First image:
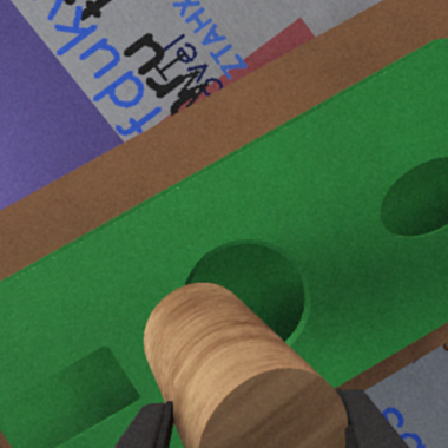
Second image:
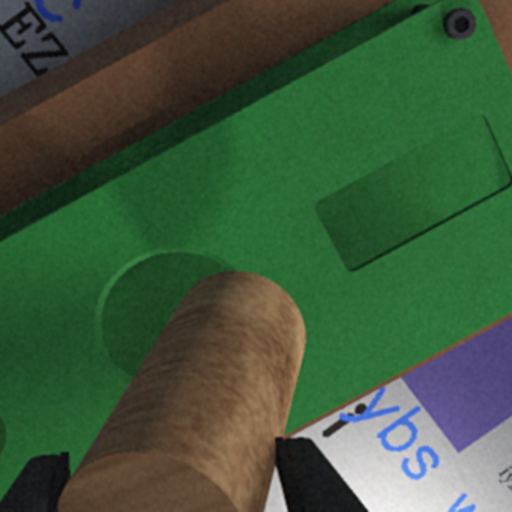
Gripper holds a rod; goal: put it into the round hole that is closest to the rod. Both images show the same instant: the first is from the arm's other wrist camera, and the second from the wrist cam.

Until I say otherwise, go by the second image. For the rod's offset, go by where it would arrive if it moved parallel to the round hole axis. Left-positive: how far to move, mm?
11.8 mm
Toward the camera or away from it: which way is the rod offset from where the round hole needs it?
Toward
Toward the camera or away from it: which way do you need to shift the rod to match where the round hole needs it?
Away
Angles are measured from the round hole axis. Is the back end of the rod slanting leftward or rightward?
It slants leftward.
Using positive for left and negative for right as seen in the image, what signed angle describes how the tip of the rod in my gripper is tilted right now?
-16.9°
